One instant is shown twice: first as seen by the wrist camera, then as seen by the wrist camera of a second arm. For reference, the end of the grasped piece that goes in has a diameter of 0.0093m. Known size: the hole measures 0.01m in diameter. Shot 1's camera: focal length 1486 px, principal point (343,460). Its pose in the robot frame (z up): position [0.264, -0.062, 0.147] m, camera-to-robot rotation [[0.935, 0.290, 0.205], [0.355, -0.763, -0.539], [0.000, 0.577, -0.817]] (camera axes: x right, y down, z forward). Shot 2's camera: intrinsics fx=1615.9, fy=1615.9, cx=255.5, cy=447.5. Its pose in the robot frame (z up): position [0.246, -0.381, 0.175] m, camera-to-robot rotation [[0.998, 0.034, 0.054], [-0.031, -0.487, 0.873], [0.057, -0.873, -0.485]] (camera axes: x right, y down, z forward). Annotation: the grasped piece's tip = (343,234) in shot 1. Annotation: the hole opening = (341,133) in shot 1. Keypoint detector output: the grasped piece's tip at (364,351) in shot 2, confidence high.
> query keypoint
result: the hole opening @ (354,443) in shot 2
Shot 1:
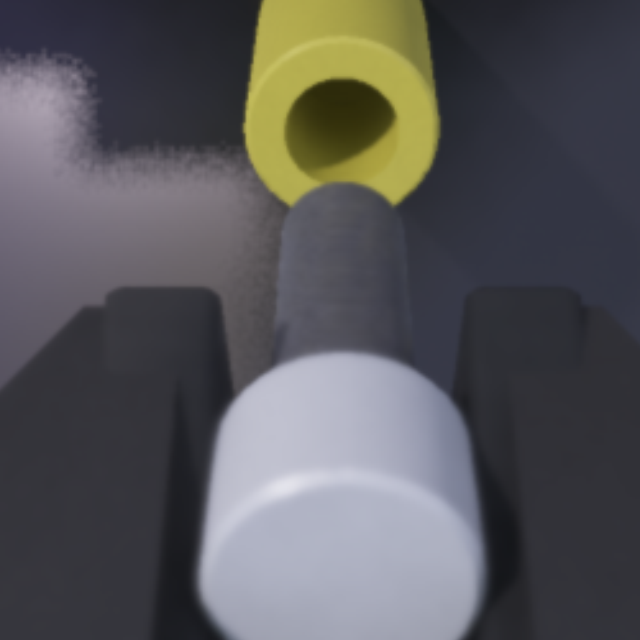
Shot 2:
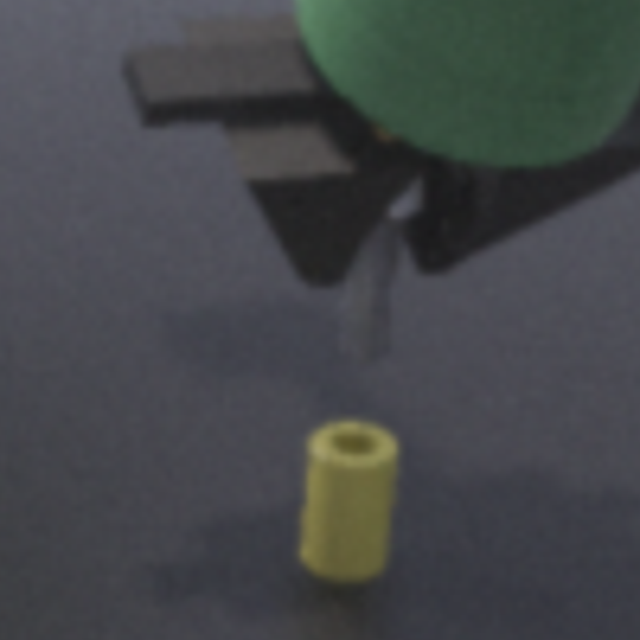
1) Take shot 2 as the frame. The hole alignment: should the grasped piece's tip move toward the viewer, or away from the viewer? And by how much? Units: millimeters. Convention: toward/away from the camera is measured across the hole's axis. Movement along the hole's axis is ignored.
0 mm
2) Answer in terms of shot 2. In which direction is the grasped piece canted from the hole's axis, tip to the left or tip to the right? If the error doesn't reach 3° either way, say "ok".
ok
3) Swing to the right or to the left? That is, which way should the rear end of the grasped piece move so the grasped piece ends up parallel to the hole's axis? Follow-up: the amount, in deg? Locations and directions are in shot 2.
0.0°
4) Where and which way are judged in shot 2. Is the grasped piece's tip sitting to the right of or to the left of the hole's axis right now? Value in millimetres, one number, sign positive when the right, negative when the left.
0
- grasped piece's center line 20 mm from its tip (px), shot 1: (343,374)
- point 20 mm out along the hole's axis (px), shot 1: (341,238)
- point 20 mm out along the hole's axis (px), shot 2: (364,349)
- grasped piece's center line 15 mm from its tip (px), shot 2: (371,277)
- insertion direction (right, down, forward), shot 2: [-0.06, 0.87, 0.49]
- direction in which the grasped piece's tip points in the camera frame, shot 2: [-0.06, 0.87, 0.49]
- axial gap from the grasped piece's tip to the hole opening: 20 mm
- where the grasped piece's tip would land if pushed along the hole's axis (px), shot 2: (355,442)
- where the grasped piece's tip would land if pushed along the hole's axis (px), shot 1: (343,132)
